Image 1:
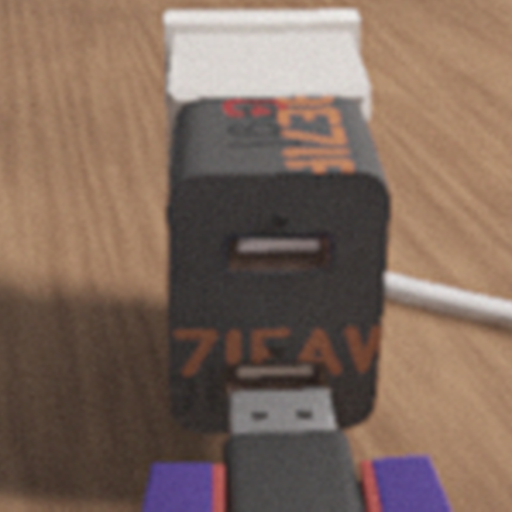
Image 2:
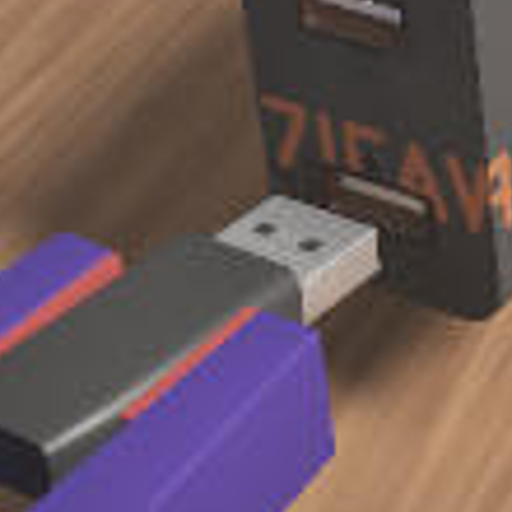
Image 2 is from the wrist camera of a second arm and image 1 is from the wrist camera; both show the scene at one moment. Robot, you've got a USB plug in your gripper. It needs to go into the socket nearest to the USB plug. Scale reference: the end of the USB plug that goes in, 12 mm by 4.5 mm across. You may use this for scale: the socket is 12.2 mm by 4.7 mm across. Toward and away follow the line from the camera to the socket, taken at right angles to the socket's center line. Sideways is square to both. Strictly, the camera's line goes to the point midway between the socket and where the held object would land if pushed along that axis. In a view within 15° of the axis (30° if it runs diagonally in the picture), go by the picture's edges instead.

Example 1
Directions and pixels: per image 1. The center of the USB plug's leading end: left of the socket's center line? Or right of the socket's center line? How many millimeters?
Right, 0.2 mm
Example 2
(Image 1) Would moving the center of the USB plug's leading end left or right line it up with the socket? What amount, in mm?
Left, 0.2 mm
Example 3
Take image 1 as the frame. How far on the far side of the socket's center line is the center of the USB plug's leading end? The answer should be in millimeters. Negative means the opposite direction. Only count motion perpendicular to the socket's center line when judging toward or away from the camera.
-1.8
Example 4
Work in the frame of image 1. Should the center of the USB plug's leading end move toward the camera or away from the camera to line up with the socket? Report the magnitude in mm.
Away, 1.8 mm
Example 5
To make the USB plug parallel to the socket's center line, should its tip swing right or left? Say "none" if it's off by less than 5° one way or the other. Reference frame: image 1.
none
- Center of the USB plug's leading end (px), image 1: [278, 404]
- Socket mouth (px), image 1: [275, 379]
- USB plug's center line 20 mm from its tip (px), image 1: [290, 500]
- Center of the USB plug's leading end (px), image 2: [327, 231]
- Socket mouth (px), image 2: [377, 205]
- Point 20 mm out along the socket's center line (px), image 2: [244, 318]
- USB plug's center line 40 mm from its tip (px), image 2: [20, 452]
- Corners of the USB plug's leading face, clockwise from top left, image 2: [275, 192], [377, 227], [380, 270], [279, 234]
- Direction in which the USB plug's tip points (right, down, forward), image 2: [0.60, -0.32, 0.73]
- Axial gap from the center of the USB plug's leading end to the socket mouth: 7.6 mm
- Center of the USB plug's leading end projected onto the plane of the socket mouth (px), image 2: [376, 189]
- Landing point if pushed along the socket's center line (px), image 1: [275, 369]
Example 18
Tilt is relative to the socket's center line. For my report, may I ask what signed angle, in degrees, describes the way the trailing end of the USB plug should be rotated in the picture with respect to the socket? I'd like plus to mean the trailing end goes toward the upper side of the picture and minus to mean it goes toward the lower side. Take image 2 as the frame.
-3.2°
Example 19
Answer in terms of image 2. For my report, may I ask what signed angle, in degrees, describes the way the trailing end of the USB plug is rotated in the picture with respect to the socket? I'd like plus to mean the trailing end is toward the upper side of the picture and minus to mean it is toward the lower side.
+3.2°
